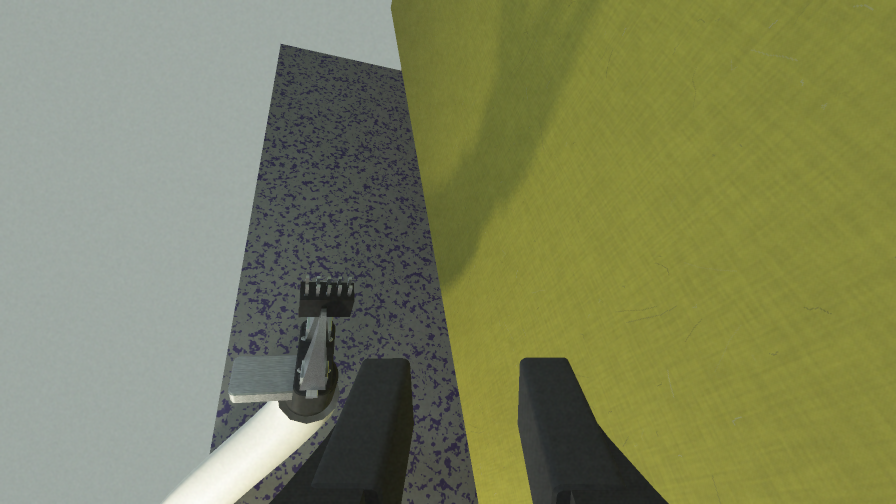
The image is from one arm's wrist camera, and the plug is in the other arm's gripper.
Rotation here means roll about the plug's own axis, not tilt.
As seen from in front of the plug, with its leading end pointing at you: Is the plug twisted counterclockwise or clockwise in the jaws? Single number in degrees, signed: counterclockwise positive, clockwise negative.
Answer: 4
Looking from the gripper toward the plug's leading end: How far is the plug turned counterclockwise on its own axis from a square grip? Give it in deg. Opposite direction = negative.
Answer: -4
